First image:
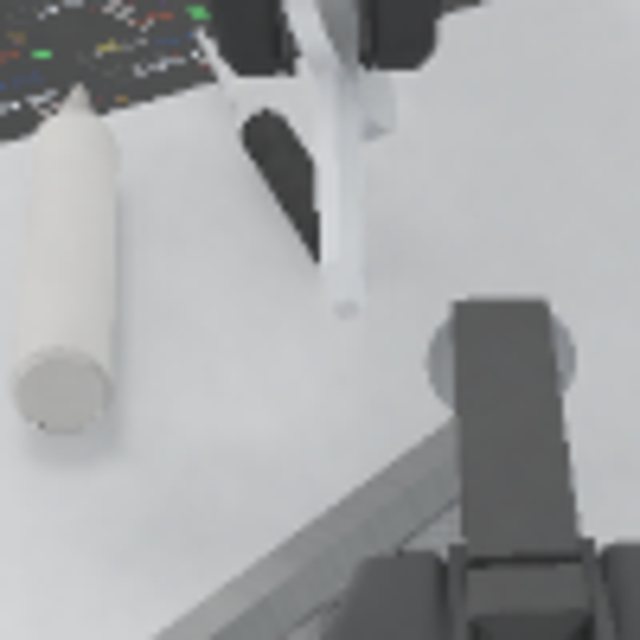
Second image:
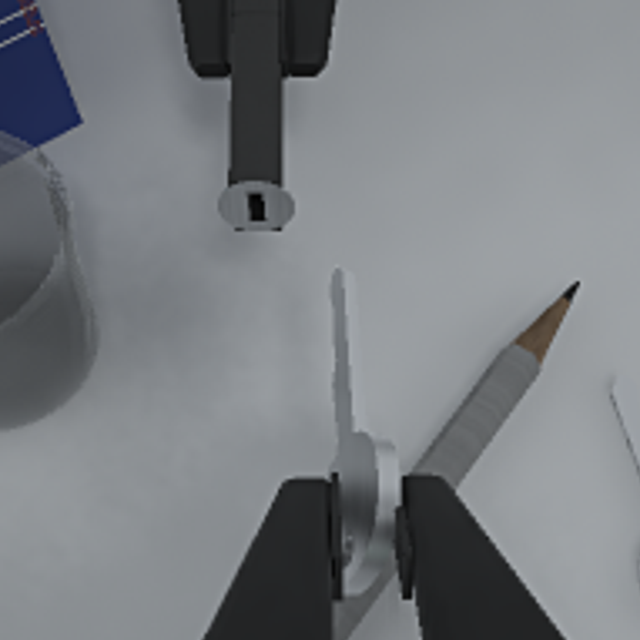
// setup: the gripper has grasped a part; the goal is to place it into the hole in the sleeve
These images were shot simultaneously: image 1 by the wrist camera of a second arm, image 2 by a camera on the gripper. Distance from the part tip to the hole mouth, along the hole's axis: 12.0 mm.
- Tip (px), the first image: (346, 309)
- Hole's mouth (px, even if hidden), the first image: (501, 362)
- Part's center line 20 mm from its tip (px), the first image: (343, 176)
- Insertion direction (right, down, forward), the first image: [0.05, 0.58, -0.82]
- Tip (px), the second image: (340, 272)
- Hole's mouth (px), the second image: (256, 207)
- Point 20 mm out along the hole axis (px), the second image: (255, 313)
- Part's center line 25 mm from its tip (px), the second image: (348, 399)
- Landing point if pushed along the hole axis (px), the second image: (338, 210)
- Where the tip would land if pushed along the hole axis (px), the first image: (344, 381)
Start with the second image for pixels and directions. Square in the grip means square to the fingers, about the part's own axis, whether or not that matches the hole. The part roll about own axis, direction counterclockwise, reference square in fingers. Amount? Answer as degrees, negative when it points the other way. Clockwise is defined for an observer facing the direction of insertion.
-23
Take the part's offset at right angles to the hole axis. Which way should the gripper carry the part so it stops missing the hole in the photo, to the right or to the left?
It should carry it to the left.
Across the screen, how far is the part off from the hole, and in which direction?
13.0 mm to the right
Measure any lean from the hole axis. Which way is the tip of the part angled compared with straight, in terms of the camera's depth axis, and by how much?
Away from the camera, 10°
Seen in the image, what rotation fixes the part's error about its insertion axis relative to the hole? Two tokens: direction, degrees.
anticlockwise 23
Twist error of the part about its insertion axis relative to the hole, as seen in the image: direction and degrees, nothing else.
clockwise 23°
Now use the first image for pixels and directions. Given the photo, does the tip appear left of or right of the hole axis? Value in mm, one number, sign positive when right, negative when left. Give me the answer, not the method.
-13.0
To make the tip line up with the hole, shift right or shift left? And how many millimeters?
13.0 mm right
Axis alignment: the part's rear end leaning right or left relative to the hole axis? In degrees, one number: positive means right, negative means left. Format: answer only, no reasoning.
-1
